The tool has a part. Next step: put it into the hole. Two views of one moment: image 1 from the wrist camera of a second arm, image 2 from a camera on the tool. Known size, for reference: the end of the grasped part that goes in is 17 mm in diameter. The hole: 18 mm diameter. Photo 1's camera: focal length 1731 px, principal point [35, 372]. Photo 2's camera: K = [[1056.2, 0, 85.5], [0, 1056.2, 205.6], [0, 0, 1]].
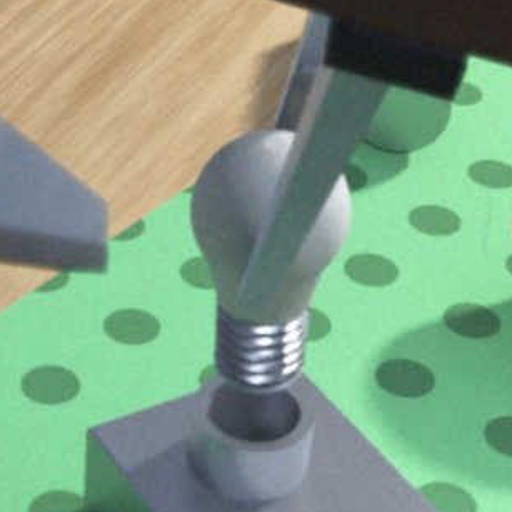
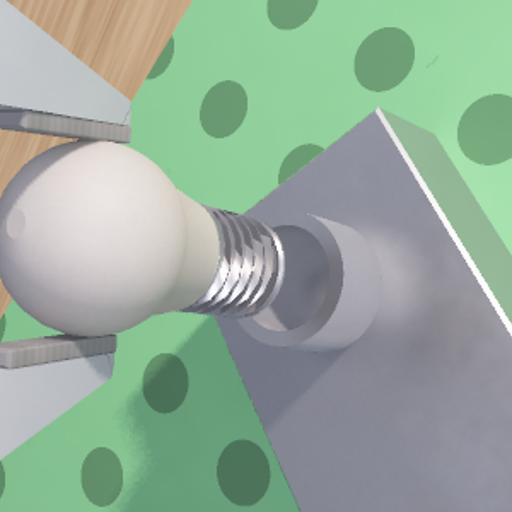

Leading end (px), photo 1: [258, 365]
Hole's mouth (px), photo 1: [253, 409]
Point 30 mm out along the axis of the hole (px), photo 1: [269, 282]
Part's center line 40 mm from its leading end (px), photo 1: [271, 185]
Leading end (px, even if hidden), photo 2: [245, 268]
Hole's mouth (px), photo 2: [282, 277]
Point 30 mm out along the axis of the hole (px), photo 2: [169, 251]
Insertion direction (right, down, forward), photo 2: [0.69, 0.18, 0.70]
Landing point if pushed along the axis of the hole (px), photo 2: [282, 276]
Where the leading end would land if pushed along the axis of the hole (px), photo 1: [252, 409]
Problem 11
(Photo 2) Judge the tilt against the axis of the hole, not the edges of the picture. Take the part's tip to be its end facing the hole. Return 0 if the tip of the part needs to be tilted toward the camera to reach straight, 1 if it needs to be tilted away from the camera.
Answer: 1
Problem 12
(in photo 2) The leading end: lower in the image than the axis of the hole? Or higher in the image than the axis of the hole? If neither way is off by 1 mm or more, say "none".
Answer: none
